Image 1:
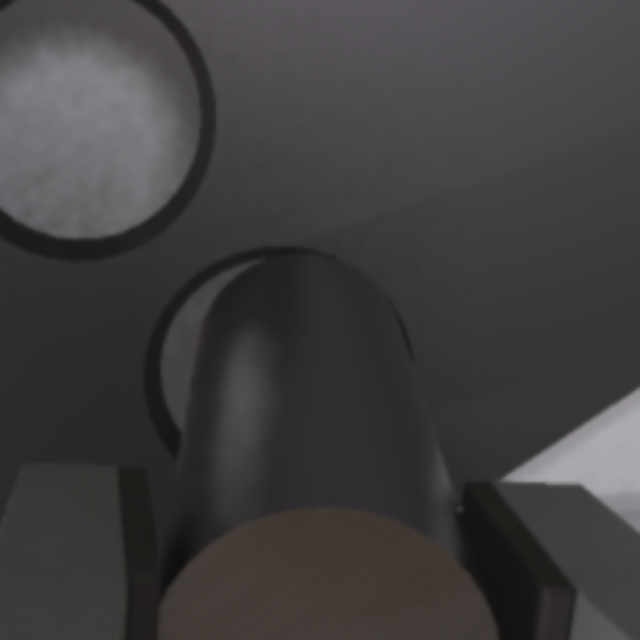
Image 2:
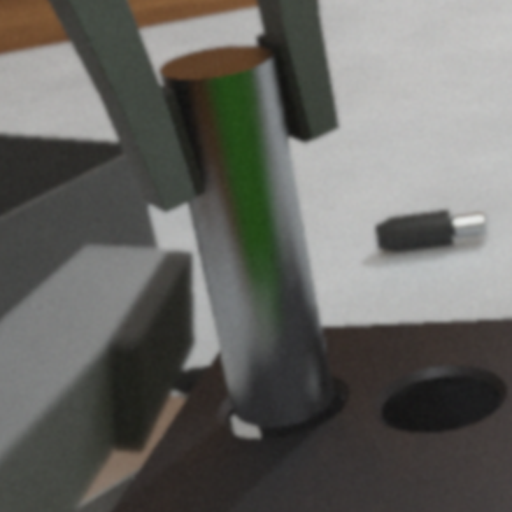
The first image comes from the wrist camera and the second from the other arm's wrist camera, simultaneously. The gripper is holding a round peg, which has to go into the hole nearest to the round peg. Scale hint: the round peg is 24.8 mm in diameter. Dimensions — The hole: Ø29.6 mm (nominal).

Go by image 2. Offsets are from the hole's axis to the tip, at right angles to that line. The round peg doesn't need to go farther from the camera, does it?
Yes, it does.

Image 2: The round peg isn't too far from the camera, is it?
No, it isn't.

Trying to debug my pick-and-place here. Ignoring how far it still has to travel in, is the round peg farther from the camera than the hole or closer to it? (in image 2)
Closer
